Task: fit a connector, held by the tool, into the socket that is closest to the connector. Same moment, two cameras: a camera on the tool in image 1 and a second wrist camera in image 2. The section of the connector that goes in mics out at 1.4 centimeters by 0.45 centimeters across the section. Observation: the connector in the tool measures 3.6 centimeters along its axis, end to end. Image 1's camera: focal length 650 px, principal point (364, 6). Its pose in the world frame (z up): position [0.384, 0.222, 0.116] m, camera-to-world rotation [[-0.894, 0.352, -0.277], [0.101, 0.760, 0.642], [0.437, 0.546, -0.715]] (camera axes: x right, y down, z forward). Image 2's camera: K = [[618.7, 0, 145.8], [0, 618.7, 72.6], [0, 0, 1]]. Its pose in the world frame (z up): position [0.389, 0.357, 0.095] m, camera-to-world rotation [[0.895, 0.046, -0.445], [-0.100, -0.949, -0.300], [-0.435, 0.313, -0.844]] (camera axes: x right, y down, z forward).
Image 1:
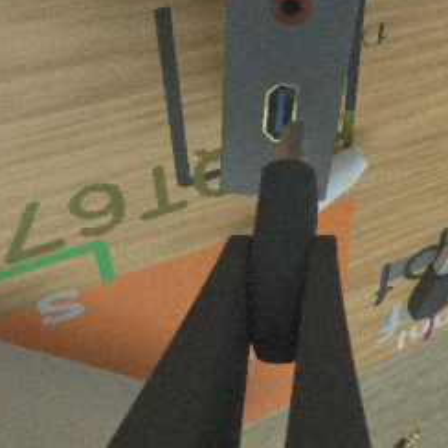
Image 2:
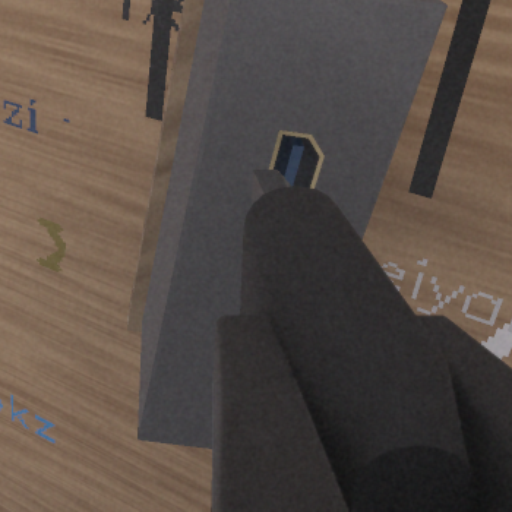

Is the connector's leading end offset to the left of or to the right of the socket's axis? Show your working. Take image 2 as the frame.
Tip at (270, 227), socket at (288, 188)
Gap along the axis ≈ 7.8 mm
Pushed straight in, it lands at (260, 187)
Its miss has a component of 27.5 px left
Scale that way ≈ 8.21 px/mm
Offset = 27.5 / 8.21 = 3.3 mm
Answer: Left
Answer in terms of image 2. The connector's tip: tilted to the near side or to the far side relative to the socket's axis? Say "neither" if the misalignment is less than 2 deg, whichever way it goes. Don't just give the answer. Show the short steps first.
Tip at (270, 227)
30 mm back along its center line: (364, 444)
If it were straight, that would be at (340, 511)
The difference has a component of 52.0 px to the near side
At about 9.77 px/mm, that's 52.0 / 9.77 = 5.3 mm
Its rear end leans asin(5.3 / 30) = 10° that way, so its tip points to the far side
Answer: Far side
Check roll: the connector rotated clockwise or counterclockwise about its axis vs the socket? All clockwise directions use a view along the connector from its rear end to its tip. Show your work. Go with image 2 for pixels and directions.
Across its tip, its midline runs from (249, 227) to (290, 227)
Matched to the socket, that would run from (250, 225) to (289, 230)
So it's rolled about 8° counterclockwise
Answer: Counterclockwise
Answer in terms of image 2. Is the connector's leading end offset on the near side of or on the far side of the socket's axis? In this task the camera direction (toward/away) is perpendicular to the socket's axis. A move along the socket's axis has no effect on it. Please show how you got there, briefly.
Image 2: tip at (270, 227), socket at (288, 188)
Image 1: tip at (295, 142), socket at (280, 113)
Let g be the gap along the axis, d the offset away from image 2's camera, and s the offset to the right in image 2
s ≈ -3.4 mm
In image 2 it looks 3.6 mm out along the axis: 0.59 g + 0.81 d + 0.03 s = 3.6
In image 1 it looks 5.0 mm out along the axis: 0.68 g - 0.65 d + 0.33 s = 5.0
Solving: g = 7.9 mm, d = -1.2 mm
Answer: Near side
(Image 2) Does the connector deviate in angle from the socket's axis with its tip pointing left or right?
Left
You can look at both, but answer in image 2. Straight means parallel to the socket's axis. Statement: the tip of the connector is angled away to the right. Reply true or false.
false
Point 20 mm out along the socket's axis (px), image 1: (270, 193)
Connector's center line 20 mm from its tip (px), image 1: (285, 244)
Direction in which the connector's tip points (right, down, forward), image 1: [0.01, -0.71, 0.71]
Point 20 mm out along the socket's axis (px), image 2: (328, 311)
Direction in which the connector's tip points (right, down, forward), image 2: [-0.01, -0.22, 0.97]
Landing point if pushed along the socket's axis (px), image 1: (298, 113)
